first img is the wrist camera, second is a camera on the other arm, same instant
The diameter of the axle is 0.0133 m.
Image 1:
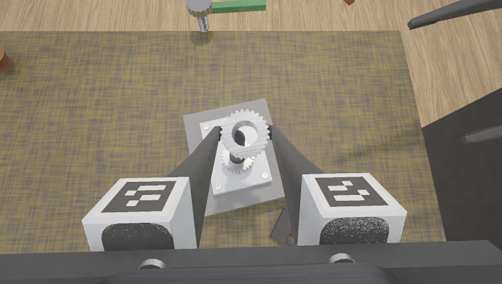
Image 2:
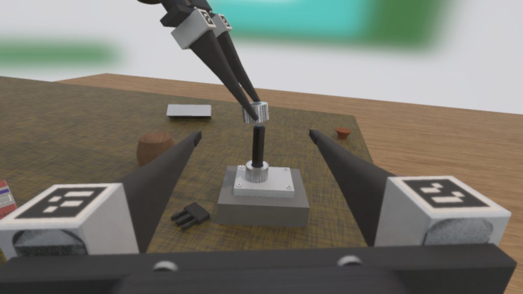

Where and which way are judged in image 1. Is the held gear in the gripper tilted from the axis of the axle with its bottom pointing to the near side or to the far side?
Far side
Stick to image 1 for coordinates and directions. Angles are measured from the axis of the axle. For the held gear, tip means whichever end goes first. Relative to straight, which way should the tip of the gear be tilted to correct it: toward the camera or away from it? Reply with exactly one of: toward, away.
toward
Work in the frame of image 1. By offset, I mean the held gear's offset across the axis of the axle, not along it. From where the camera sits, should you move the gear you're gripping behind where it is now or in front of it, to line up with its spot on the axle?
Behind
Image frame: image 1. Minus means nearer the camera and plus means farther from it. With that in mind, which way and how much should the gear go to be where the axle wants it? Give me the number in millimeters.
+3.1 mm
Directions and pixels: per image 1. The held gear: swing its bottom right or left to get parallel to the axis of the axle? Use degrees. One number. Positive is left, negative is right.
3
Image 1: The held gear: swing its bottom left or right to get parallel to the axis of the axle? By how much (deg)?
3° left
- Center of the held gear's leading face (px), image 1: x=246, y=137
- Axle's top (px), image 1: x=235, y=137
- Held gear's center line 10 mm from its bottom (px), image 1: x=245, y=135
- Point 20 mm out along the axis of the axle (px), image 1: x=233, y=127
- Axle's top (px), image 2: x=259, y=125
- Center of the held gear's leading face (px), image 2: x=255, y=120
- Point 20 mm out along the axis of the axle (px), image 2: x=260, y=107
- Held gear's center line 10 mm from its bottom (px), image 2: x=255, y=110
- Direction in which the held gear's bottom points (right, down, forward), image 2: [0.09, 0.94, 0.34]
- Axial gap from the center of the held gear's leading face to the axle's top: 0.78 cm
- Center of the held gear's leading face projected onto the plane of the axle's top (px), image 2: x=255, y=126
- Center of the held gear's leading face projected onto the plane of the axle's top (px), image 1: x=246, y=141
